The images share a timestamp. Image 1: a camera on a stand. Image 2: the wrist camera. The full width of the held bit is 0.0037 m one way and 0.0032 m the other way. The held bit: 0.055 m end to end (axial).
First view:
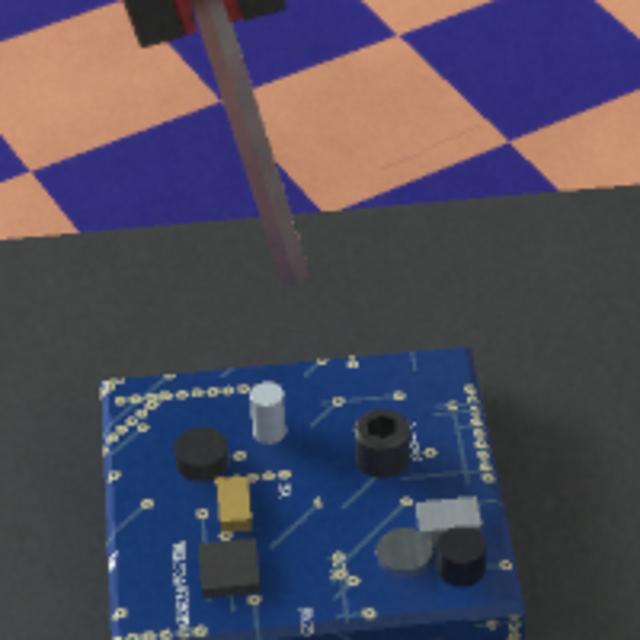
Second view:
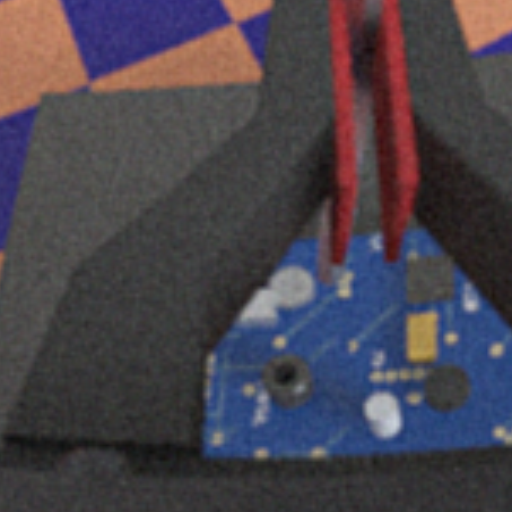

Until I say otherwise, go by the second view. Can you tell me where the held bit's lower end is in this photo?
(330, 273)

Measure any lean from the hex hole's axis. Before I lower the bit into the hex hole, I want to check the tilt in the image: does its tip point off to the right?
No

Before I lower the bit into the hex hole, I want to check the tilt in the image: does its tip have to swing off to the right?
Yes

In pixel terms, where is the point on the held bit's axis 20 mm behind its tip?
(341, 187)

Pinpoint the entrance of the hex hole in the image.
(284, 373)

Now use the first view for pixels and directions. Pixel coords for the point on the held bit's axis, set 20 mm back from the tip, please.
(250, 135)

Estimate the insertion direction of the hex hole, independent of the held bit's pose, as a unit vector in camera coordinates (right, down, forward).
[0.00, 0.69, 0.73]

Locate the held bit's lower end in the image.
(295, 276)

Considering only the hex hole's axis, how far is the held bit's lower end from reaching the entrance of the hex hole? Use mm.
26.5 mm

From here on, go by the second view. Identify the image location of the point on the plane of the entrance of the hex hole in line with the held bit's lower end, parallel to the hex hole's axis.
(353, 359)

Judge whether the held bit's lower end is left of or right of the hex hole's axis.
Right

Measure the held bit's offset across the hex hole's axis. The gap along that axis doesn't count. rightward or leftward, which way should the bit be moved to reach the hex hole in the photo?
leftward

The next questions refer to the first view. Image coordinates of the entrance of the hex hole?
(382, 426)

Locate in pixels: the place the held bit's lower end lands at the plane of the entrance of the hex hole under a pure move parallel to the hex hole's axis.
(306, 445)

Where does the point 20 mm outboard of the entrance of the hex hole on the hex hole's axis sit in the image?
(378, 301)

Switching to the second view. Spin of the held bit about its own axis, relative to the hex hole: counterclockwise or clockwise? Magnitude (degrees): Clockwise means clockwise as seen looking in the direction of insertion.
Can't tell exactly from this view: probably between 22.0° clockwise and 10.0° counterclockwise. I'd look again from closer, or from another side.

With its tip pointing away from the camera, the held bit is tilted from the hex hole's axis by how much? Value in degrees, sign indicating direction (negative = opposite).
+3.3

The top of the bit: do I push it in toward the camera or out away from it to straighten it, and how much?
Out away from the camera, 3.3 degrees

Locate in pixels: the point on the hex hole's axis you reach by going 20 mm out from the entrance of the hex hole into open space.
(260, 313)
